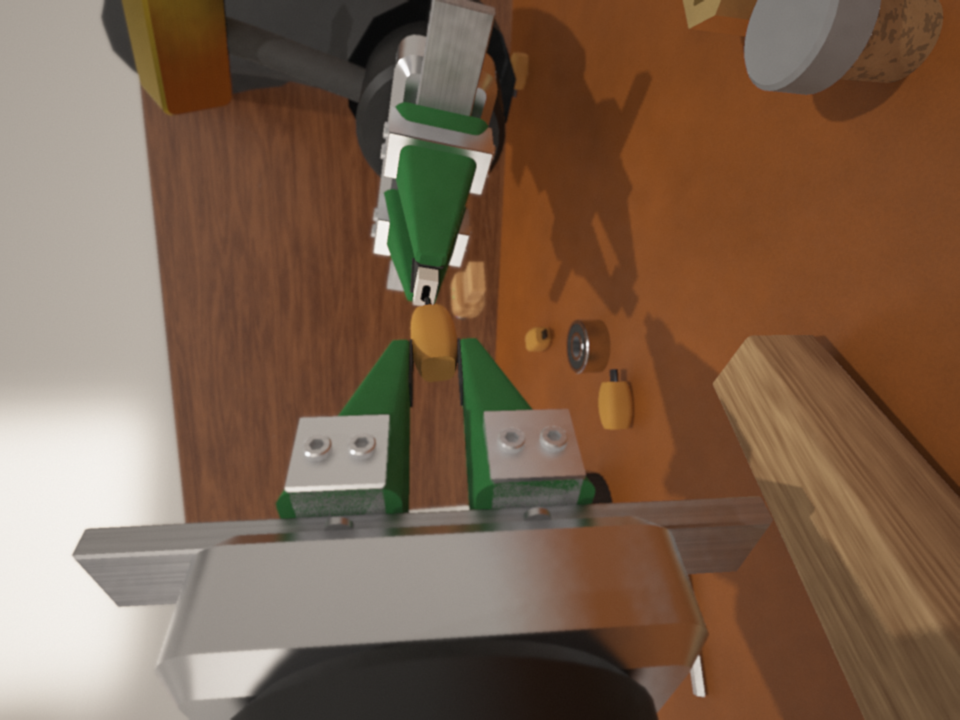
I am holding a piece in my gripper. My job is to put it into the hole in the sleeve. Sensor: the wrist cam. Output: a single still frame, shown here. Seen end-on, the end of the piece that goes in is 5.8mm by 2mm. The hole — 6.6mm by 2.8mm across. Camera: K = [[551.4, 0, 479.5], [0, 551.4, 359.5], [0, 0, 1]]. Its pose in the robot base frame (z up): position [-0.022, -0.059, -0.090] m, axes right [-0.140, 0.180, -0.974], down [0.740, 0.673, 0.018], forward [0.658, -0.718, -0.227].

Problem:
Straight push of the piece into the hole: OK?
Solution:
No. Swing the piece's back end 6° to the left and 5° toward the viewer, pivoting on its leading end. Turn it 11° clockwise, as seen from its back end. Shift the piece 0.6 mm to the left and 3.5 mm away from the viewer. Then guide it straight in.
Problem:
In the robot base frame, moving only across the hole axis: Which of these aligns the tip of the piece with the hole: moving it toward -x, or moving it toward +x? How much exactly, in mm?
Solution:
+x, 3.5 mm
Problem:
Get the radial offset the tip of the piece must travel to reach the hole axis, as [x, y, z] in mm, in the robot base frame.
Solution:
[3.5, 0.0, 0.3]
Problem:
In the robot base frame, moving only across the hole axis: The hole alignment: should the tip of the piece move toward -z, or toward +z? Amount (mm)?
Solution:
+z, 0.3 mm
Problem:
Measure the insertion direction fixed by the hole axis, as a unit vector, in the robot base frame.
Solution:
[0.00, -0.99, -0.11]
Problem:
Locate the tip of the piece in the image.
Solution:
(427, 304)
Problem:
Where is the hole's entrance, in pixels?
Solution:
(425, 293)
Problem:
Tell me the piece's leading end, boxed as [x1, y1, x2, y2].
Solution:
[424, 296, 431, 311]
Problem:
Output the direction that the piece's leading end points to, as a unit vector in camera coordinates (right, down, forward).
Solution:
[-0.17, -0.73, 0.66]
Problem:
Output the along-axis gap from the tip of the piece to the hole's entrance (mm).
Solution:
10.4 mm
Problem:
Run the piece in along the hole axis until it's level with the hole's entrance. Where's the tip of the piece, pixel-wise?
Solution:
(427, 284)
